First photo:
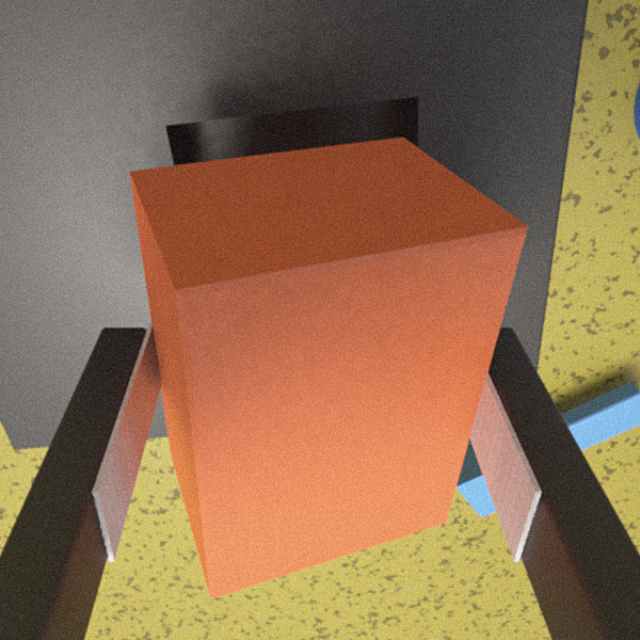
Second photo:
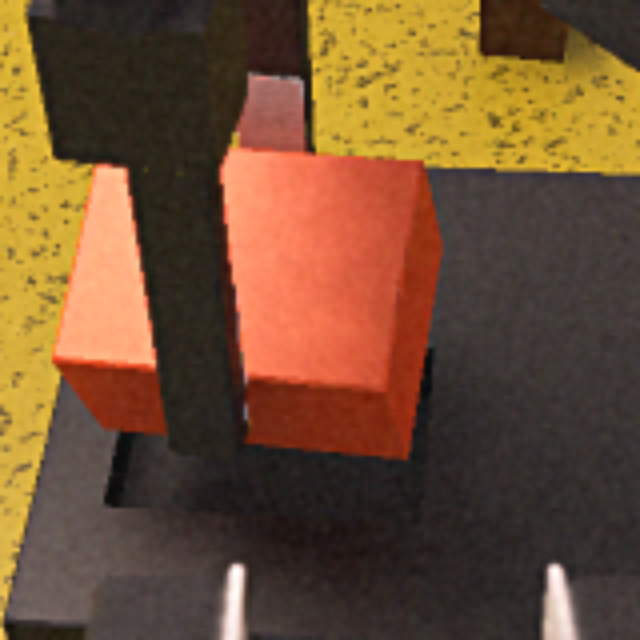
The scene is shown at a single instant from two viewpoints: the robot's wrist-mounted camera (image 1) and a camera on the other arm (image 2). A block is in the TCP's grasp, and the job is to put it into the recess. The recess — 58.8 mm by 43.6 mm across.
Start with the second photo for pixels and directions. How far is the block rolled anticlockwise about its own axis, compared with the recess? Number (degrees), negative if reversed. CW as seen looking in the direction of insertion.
-6
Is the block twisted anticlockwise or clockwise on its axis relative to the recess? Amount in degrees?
6 degrees clockwise
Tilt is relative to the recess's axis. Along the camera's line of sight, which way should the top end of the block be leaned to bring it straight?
Away from the camera
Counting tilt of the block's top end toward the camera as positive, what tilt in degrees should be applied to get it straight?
-18°
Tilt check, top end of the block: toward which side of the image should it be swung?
Right
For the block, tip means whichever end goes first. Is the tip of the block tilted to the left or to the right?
The tip is tilted to the right.
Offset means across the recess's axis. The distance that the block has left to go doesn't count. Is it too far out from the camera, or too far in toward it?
Too far out from the camera, 6 mm.
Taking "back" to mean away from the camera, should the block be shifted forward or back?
forward
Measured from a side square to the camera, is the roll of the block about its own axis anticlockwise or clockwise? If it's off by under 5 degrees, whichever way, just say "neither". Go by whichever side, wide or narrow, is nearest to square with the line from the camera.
Clockwise
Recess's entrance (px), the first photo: x=306, y=263
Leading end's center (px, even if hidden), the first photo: x=273, y=310
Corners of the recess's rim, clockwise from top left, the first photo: x=165, y=125, x=418, y=96, x=416, y=371, x=221, y=389
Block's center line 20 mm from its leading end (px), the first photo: x=316, y=383
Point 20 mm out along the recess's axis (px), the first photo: x=309, y=317
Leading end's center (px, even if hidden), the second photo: x=273, y=339
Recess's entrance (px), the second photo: x=273, y=424
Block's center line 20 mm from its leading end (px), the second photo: x=251, y=291
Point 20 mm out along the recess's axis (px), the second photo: x=267, y=352
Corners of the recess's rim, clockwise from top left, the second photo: x=138, y=334, x=434, y=347, x=421, y=523, x=102, y=506
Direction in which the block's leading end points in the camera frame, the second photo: [0.16, 0.30, 0.94]
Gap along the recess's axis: 17 mm
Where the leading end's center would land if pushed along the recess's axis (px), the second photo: x=278, y=400
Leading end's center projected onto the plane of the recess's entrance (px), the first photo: x=274, y=265
